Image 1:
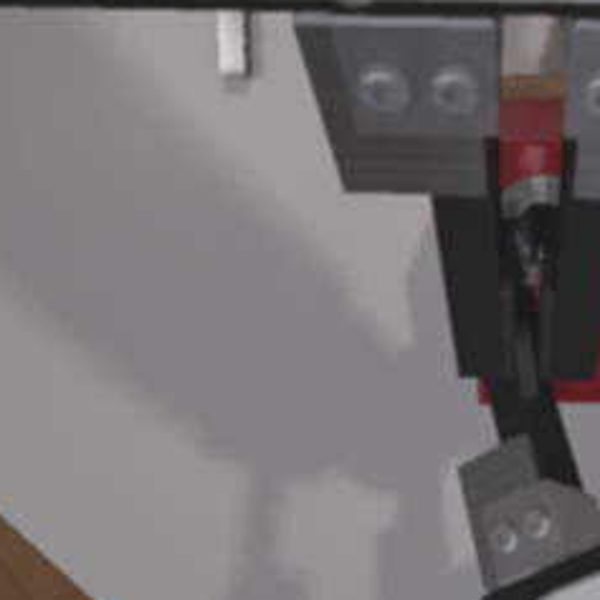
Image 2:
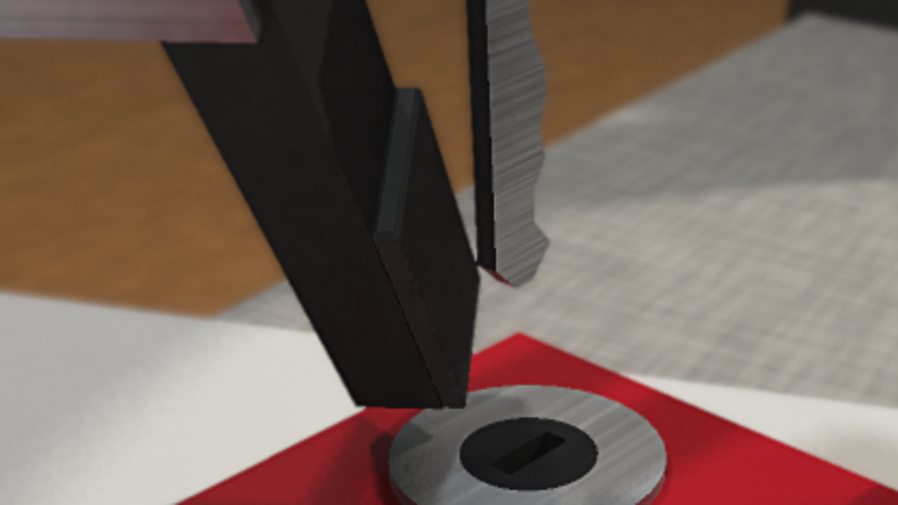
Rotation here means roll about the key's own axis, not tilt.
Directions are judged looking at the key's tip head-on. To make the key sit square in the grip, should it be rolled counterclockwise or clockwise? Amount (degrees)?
7 degrees counterclockwise
